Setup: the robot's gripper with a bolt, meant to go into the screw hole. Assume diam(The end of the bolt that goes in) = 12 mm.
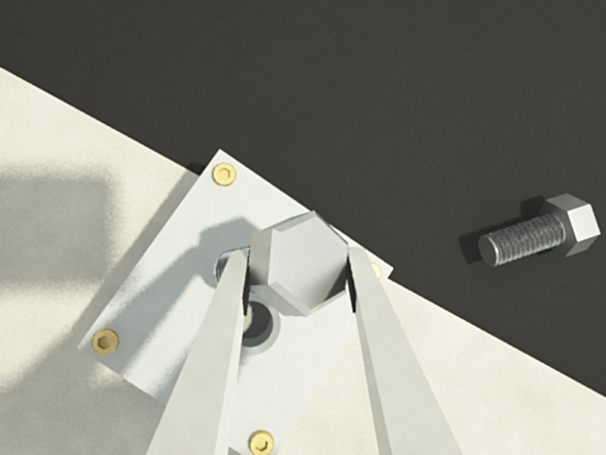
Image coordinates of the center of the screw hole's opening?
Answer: (250, 324)
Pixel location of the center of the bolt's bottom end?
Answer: (233, 271)
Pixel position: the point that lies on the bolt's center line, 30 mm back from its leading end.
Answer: (293, 264)
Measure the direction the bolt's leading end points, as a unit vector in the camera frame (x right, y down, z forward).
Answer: [-0.54, 0.14, 0.83]
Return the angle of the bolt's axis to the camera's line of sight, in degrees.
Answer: 25.0°
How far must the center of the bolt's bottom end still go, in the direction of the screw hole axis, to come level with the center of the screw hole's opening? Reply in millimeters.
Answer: Unclear when looking along the axis: roughly 1 to 16 mm. A look from the side would help.
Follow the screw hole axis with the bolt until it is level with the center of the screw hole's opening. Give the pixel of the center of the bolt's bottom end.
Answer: (234, 271)
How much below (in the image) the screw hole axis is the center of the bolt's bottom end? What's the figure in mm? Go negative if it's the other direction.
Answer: -15.0
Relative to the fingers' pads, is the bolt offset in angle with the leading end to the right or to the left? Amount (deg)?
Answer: left, 32.5°
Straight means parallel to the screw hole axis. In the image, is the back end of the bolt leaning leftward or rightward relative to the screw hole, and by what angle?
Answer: Rightward, 25.7°
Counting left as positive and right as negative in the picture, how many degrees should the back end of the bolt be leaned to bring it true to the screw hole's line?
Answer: 25.7°
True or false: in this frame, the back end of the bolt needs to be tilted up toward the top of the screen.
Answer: False
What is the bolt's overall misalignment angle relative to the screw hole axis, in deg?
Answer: 25.9°
